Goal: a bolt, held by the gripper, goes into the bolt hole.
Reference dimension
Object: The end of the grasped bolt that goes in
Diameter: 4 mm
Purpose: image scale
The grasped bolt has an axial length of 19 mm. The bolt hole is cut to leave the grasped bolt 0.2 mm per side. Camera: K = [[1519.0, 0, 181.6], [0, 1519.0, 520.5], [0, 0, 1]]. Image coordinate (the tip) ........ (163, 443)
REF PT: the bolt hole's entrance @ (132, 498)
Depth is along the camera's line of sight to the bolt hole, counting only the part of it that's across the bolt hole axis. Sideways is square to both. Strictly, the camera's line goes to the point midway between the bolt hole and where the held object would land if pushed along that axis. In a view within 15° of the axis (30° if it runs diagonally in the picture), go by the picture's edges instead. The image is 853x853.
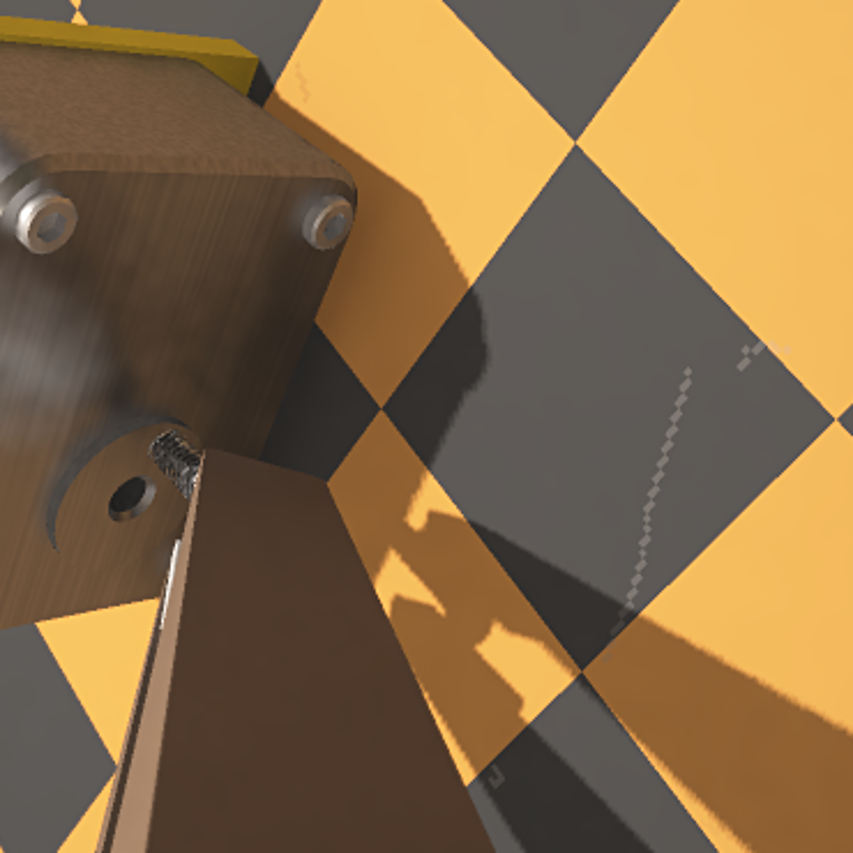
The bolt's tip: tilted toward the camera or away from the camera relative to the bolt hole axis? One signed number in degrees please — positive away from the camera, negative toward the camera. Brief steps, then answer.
Tip at (163, 443)
10 mm back along its center line: (225, 510)
If it were straight, that would be at (222, 502)
The difference has a component of 8.9 px away from the camera
At about 5.86 px/mm, that's 8.9 / 5.86 = 1.5 mm
Its rear end leans asin(1.5 / 10) = 9° that way, so its tip points toward the camera
Final answer: -9
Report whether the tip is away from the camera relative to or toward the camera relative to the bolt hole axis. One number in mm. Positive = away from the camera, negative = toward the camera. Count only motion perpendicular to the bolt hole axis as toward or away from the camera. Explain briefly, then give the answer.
Tip at (163, 443), bolt hole at (132, 498)
Gap along the axis ≈ 2.1 mm
Pushed straight in, it lands at (151, 431)
Its miss has a component of 34.6 px toward the camera
Scale that way ≈ 6.0 px/mm
Offset = 34.6 / 6.0 = 5.8 mm
Final answer: -5.8
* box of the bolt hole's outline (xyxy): [113, 480, 150, 516]
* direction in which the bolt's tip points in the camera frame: [-0.60, -0.67, 0.44]
